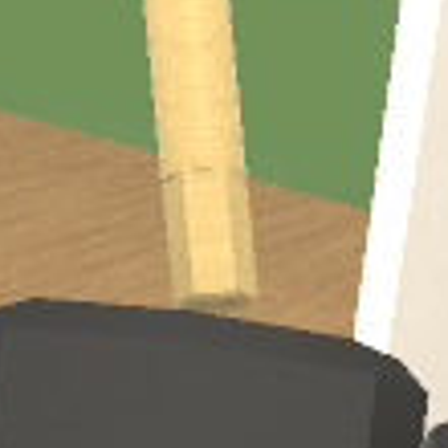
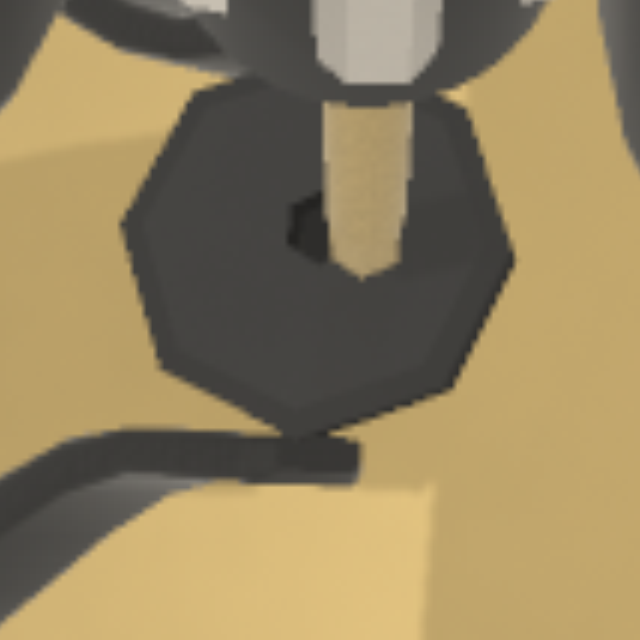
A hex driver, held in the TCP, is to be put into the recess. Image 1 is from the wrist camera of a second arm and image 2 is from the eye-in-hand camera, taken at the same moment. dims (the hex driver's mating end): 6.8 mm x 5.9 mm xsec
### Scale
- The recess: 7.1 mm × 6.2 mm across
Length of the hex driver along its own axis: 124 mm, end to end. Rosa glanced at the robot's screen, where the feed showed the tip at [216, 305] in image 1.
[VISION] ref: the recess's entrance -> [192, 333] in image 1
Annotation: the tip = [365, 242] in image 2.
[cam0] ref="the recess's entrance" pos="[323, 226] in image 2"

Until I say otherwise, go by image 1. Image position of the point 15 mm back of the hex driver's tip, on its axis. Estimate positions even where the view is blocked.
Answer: [198, 119]

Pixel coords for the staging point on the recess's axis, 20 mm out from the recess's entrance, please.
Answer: [219, 71]

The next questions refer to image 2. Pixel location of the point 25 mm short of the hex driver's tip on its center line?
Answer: [367, 150]

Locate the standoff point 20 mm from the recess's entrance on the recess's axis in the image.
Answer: [294, 201]

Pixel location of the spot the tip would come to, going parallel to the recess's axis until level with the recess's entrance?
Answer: [369, 246]

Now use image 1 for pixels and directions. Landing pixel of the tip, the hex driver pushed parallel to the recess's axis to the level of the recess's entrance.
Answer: [213, 341]

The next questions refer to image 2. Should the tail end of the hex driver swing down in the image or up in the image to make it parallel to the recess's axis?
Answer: down

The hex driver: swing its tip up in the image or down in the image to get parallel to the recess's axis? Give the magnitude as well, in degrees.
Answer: 11° up

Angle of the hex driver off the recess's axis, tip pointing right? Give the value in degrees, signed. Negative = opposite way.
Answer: -5

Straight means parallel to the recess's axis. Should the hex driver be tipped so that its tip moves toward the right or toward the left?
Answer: Its tip should move toward the right.

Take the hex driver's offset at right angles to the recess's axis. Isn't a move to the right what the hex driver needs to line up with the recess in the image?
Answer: No

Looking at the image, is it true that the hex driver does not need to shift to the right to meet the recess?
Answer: Yes

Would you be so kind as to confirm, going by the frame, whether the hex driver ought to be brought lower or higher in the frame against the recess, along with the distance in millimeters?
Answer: Higher, 1.8 mm
